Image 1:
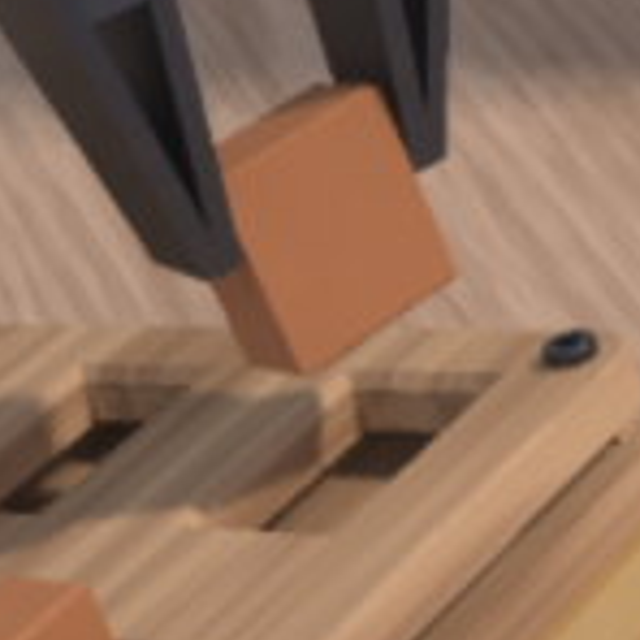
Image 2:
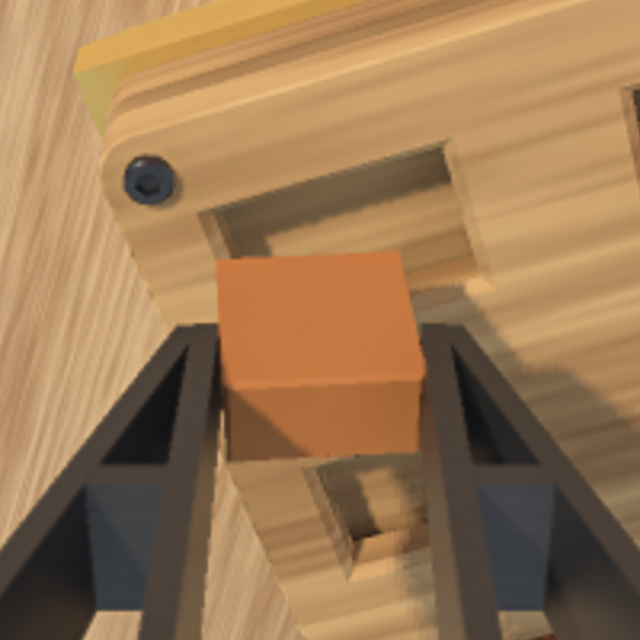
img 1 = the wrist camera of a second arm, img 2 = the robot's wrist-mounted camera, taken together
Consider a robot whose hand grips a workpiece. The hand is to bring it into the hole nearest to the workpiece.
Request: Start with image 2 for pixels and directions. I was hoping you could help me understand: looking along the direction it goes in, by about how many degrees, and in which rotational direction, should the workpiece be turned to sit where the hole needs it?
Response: 17° counterclockwise
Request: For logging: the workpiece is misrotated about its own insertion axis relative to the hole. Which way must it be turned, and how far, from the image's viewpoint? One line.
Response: counterclockwise 17 degrees
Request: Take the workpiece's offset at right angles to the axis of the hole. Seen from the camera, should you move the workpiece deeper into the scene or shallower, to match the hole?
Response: Deeper
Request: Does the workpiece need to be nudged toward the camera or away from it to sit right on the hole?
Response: Away from it
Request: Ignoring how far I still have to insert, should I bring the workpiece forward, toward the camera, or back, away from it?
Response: I should bring it back.
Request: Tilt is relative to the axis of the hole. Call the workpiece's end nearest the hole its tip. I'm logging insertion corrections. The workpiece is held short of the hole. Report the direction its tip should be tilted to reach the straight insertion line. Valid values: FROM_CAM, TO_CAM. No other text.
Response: FROM_CAM
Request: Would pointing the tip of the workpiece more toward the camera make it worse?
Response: Yes
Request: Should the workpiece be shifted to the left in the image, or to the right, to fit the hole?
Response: It should be shifted to the right.
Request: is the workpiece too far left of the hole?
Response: yes
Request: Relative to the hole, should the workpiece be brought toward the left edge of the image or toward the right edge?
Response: It should be brought toward the right edge.
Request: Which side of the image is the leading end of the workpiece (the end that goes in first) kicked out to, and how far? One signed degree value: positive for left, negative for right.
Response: 2°
